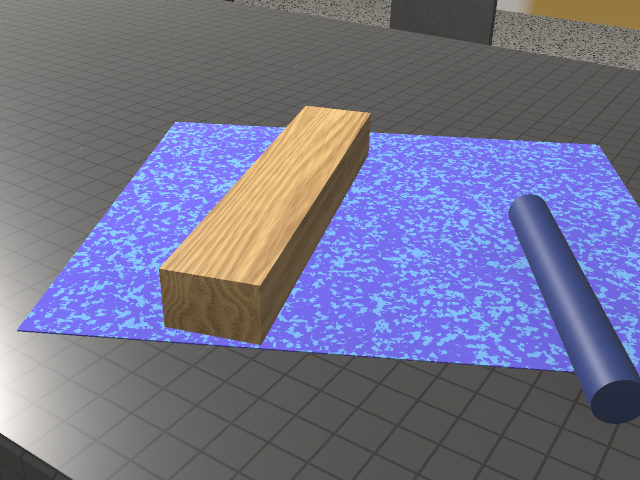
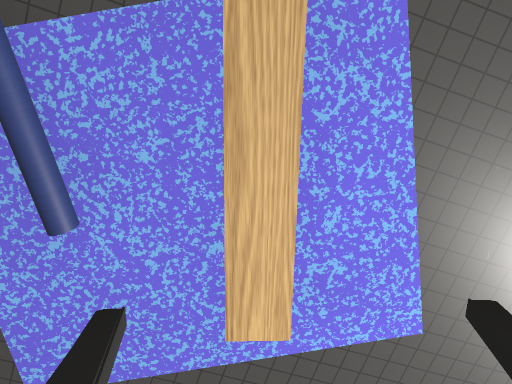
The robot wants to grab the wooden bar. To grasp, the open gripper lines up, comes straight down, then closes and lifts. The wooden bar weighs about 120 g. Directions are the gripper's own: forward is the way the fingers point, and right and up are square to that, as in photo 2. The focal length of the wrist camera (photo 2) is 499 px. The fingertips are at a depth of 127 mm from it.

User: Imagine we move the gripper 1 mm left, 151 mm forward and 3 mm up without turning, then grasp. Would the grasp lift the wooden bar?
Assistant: Yes

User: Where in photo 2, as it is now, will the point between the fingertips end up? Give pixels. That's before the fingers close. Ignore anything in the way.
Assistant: (261, 143)

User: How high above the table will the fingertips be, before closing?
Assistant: 17 mm

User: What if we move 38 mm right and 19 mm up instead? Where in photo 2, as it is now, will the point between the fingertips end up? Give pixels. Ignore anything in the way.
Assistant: (455, 240)

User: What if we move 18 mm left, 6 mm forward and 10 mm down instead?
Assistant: (228, 332)

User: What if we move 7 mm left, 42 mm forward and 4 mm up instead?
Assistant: (261, 227)

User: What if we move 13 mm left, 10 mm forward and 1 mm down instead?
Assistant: (245, 293)

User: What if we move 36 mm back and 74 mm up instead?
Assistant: (348, 0)

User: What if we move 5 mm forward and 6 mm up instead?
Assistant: (296, 281)

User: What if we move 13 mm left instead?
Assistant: (246, 312)
